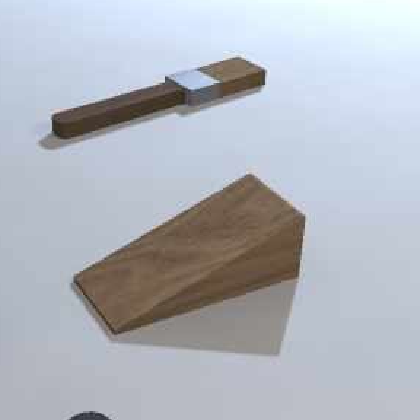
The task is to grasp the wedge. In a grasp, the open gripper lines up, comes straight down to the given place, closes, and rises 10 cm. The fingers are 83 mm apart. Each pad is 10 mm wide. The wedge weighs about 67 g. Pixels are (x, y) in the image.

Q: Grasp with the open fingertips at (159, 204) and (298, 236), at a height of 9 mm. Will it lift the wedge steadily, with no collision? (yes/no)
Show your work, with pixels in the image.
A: Way in: clear.
The fingers overlap it by 28 mm from their tips.
They meet a corner or a slope.
That's too steep for friction to hold.
Answer: no
